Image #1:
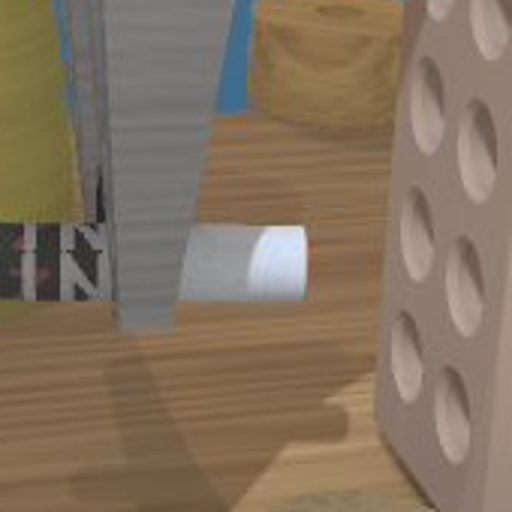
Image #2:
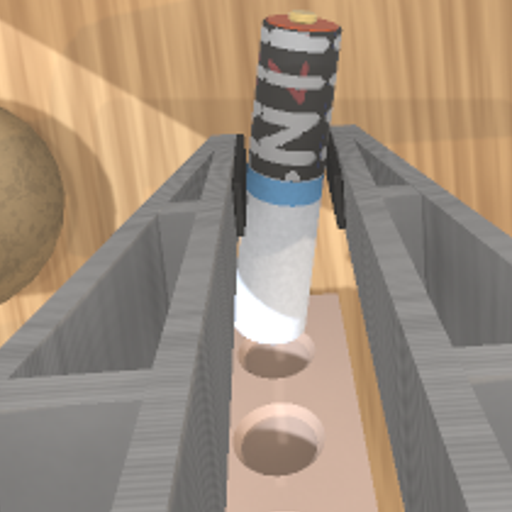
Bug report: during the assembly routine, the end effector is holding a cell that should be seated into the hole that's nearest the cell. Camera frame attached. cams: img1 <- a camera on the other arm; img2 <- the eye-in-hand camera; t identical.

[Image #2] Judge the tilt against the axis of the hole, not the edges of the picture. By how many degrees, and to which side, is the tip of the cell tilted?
10° to the left
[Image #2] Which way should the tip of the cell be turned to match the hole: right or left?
Right
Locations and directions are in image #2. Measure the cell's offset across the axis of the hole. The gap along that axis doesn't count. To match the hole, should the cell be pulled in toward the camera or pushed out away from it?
Pulled in
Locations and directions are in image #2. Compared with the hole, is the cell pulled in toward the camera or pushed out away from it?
Pushed out
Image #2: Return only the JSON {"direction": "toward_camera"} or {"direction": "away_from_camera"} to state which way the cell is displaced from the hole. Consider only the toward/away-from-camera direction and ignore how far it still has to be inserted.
{"direction": "away_from_camera"}
